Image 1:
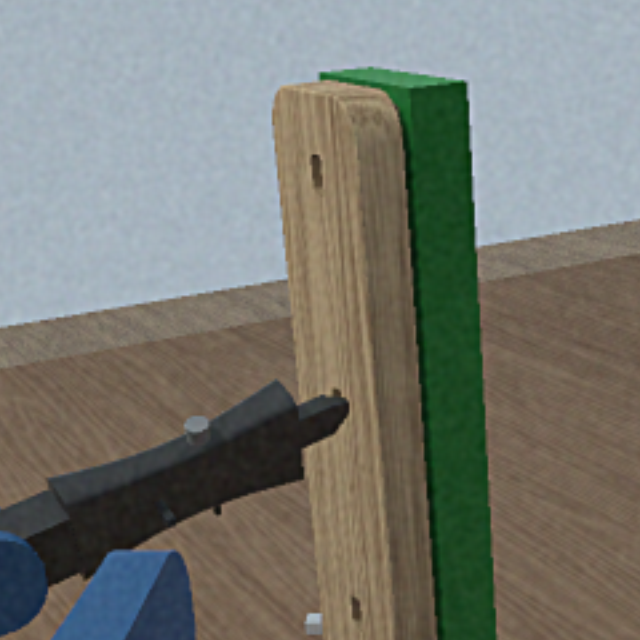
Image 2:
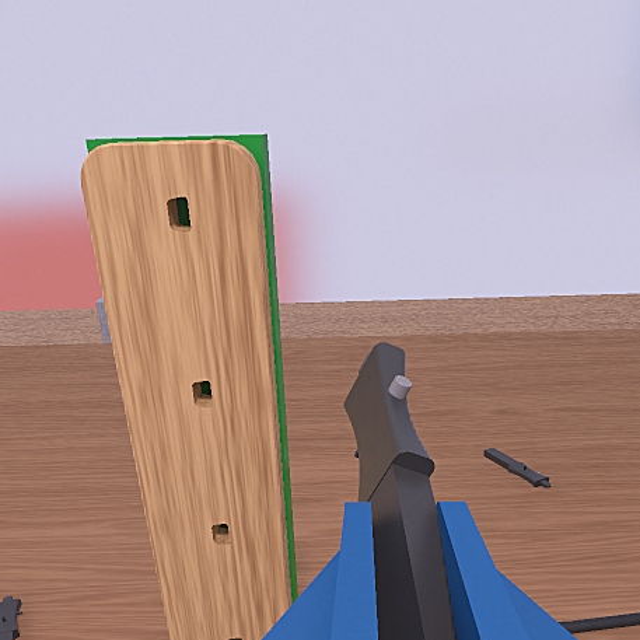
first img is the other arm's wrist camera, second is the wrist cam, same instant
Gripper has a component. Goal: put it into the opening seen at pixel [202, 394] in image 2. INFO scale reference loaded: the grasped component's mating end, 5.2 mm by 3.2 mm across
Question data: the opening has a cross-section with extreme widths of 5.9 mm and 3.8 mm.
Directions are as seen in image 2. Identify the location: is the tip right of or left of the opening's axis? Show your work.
Tip at (369, 357), opening at (202, 394)
Gap along the axis ≈ 12.0 mm
Pushed straight in, it lands at (368, 338)
Its miss has a component of 143.7 px right
Scale that way ≈ 5.03 px/mm
Offset = 143.7 / 5.03 = 28.6 mm
Answer: Right
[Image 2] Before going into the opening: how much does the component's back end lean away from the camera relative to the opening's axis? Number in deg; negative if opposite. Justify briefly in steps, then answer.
Tip at (369, 357)
50 mm back along its center line: (405, 556)
If it were straight, that would be at (377, 491)
The difference has a component of 60.1 px farther from the camera
At about 7.35 px/mm, that's 60.1 / 7.35 = 8.2 mm
Its back end leans asin(8.2 / 50) = 9° that way, so its tip points closer to the camera
Answer: +9
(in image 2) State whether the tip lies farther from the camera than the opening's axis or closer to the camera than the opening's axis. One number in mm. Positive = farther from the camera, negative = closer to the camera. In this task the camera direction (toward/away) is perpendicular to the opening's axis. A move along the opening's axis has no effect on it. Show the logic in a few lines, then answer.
Image 2: tip at (369, 357), opening at (202, 394)
Image 1: tip at (346, 404), opening at (337, 406)
Let g be the gap along the axis, d the offset away from image 2's camera, and s the offset to the right in image 2
s ≈ 28.6 mm
In image 2 it looks -20.7 mm out along the axis: 0.41 g + 0.88 d - 0.23 s = -20.7
In image 1 it looks -1.1 mm out along the axis: 0.94 g + 0.21 d - 0.27 s = -1.1
Solving: g = 11.9 mm, d = -21.6 mm
Answer: -21.6
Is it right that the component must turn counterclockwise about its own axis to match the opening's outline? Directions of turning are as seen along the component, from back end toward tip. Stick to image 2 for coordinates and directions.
Yes
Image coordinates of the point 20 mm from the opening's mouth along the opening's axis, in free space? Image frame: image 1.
(210, 431)
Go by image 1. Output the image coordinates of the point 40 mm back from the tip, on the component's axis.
(52, 537)
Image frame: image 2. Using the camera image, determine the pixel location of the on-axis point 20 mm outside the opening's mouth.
(180, 434)
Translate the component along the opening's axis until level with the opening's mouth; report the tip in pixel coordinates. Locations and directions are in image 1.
(432, 388)
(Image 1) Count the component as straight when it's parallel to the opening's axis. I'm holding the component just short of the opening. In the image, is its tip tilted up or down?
Up
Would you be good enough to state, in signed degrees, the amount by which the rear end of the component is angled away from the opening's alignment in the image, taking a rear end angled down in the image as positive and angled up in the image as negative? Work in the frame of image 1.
+12°
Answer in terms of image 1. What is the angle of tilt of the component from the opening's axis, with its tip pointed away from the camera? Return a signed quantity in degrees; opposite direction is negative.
0
